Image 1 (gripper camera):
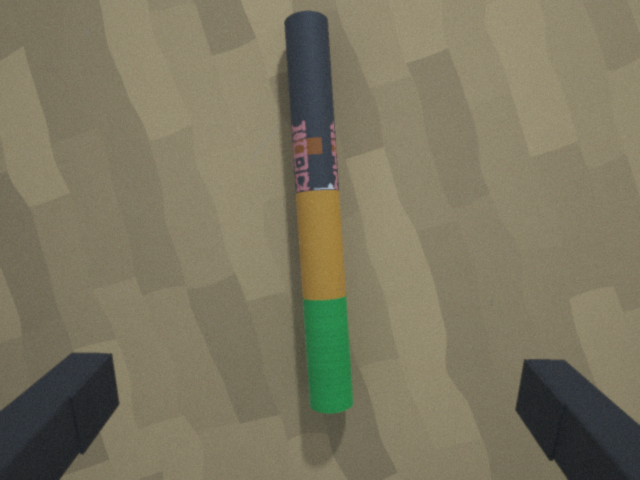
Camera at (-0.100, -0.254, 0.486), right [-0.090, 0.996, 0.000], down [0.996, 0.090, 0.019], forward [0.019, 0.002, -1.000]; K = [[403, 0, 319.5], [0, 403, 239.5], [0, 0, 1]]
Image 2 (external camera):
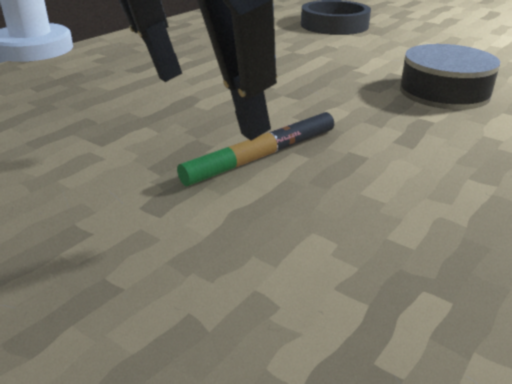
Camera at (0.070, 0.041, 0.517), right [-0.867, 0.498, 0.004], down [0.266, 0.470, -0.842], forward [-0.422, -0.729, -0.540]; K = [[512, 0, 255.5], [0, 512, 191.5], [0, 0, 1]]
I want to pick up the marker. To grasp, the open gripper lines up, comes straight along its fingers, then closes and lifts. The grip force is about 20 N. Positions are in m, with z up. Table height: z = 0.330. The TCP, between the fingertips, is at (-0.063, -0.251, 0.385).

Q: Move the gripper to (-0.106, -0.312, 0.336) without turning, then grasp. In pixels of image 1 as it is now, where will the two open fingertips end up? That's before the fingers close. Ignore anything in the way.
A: (30, 201) and (304, 205)

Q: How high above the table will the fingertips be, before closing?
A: 0.006 m

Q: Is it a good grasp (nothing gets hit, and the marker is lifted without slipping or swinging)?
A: No.
